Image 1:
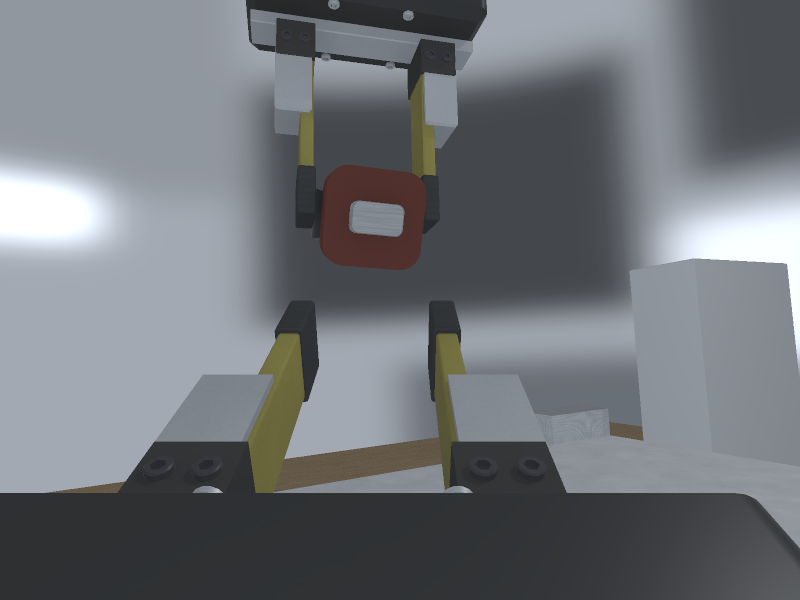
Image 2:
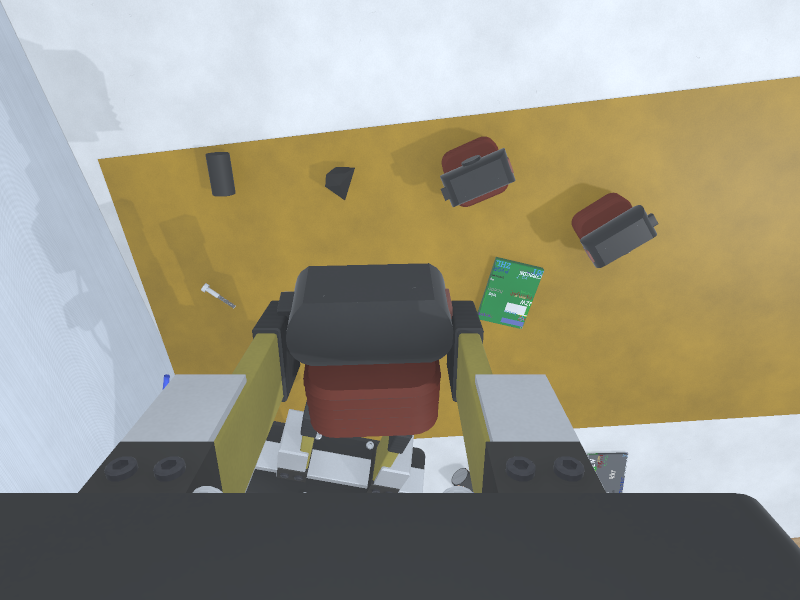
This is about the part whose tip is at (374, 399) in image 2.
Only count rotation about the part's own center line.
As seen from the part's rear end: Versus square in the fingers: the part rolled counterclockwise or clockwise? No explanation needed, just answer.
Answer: counterclockwise
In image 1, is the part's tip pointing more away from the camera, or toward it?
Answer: toward
